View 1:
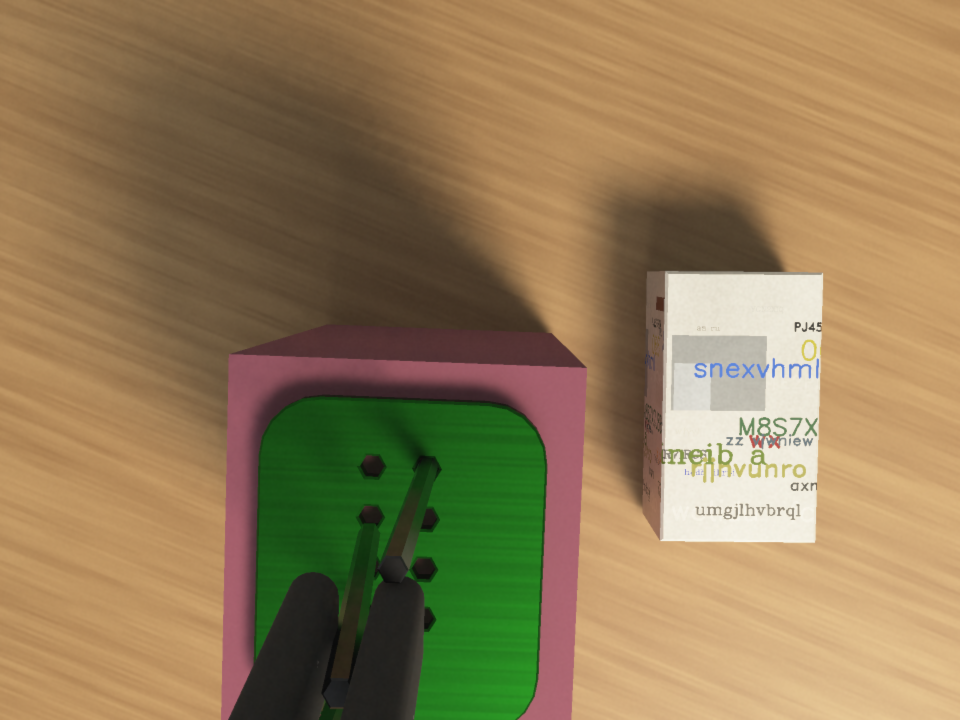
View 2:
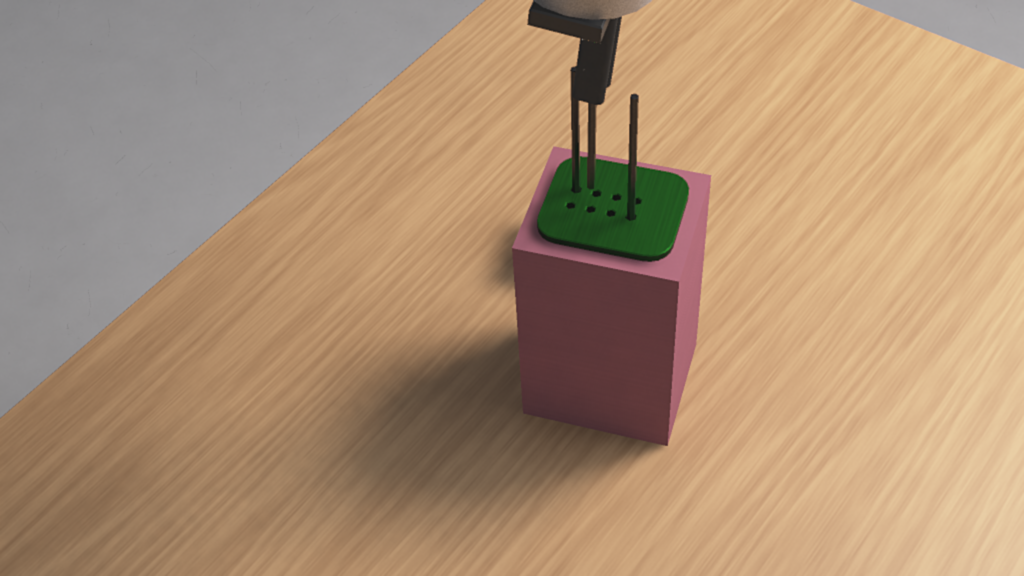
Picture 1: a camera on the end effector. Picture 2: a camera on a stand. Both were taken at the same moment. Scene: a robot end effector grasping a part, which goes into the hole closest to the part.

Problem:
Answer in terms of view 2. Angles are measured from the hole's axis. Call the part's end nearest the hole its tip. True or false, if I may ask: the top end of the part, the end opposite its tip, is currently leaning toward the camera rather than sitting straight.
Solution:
False

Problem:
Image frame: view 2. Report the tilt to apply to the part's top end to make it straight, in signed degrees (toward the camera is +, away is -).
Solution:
+4°

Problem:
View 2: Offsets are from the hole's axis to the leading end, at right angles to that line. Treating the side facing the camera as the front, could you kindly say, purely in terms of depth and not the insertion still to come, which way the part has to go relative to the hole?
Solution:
Toward the front

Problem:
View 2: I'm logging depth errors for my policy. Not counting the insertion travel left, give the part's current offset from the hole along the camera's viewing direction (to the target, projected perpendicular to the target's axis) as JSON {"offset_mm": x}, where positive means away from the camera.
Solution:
{"offset_mm": 0.9}

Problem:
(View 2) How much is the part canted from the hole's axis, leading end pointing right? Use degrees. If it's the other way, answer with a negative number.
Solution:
-1

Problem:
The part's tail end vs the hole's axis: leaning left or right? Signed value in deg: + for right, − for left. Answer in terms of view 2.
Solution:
1
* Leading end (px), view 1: (369, 532)
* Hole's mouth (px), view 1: (370, 517)
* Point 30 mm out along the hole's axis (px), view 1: (344, 568)
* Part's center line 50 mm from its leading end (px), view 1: (347, 649)
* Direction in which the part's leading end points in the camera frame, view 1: [-0.05, -0.07, 1.00]
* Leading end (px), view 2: (591, 187)
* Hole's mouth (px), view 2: (590, 208)
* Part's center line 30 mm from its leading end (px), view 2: (592, 122)
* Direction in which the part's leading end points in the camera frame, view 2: [0.02, 0.69, 0.72]
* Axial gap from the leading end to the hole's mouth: 10.2 mm
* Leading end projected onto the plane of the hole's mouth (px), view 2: (591, 206)
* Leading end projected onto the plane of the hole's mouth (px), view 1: (376, 517)
